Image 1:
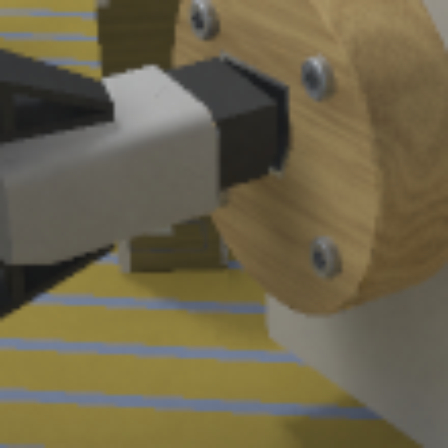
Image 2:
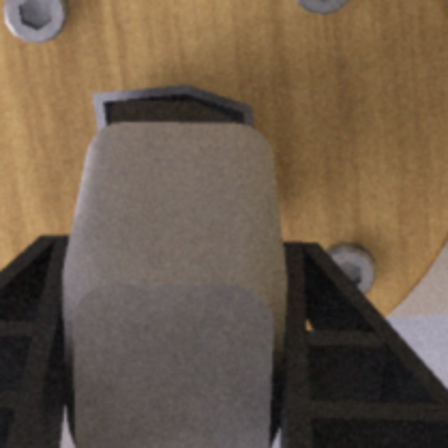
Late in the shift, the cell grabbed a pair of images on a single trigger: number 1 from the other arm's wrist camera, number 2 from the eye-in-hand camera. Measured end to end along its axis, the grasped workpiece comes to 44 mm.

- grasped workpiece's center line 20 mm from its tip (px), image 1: (133, 153)
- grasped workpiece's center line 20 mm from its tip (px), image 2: (178, 258)

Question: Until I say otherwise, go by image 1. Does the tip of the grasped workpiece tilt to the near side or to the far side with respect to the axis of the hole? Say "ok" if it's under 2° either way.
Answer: ok
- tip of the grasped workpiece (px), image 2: (181, 178)
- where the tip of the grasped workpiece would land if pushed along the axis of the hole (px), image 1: (256, 116)
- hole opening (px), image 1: (256, 116)
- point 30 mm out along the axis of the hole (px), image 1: (81, 164)

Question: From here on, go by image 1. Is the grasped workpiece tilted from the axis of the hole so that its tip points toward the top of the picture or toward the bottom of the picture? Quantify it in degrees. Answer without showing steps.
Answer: up, 1°

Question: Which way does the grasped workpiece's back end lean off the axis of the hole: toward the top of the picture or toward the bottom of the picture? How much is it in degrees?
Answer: down, 1°
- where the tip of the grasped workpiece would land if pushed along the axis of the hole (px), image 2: (181, 173)
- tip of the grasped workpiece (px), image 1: (248, 119)
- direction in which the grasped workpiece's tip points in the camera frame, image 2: [0.00, -0.42, 0.91]

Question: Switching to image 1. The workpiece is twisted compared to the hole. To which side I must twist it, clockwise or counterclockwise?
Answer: Counterclockwise

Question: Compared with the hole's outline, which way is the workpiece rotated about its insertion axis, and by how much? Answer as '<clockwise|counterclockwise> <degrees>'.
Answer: clockwise 7
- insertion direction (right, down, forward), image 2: [0.03, -0.41, 0.91]
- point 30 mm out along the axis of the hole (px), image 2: (166, 296)
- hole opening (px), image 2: (181, 174)
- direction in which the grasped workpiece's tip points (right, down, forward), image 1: [0.78, -0.29, 0.55]

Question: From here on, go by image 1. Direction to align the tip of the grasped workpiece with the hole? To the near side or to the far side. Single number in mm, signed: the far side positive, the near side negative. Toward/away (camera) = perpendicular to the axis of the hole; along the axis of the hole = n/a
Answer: 0
